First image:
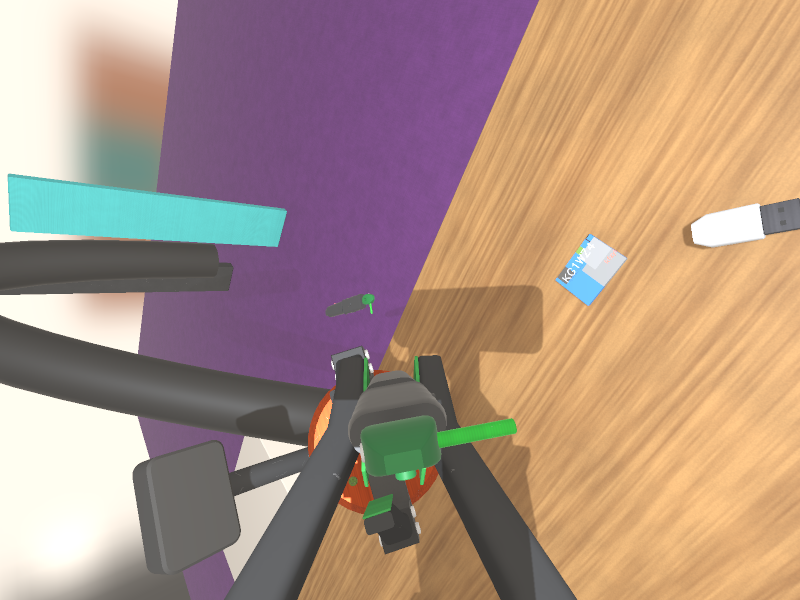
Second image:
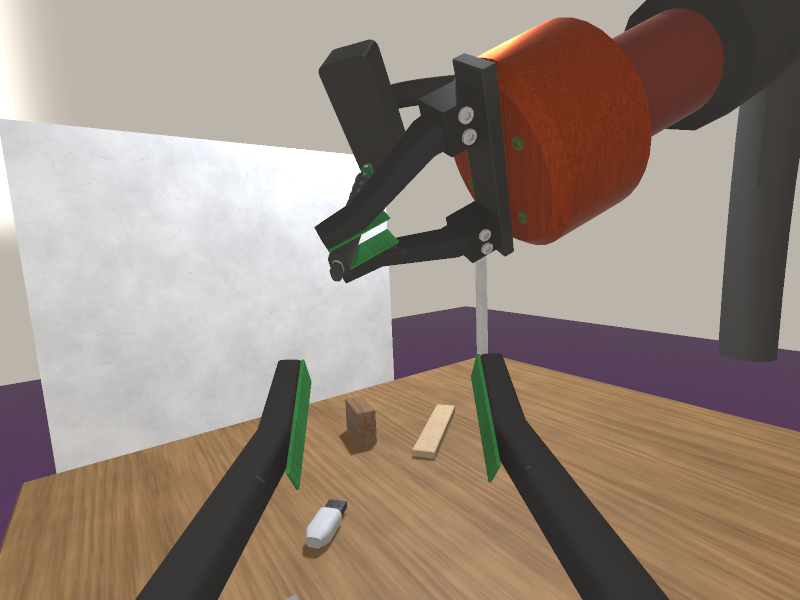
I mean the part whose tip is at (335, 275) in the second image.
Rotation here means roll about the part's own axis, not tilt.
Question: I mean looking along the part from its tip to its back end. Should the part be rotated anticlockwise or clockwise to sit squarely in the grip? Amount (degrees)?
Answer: 8 degrees anticlockwise
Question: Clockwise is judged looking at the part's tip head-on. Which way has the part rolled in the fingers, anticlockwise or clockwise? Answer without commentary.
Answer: Clockwise
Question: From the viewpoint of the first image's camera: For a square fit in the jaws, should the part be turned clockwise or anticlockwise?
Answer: Clockwise
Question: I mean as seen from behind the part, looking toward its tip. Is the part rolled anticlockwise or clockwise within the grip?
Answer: Anticlockwise
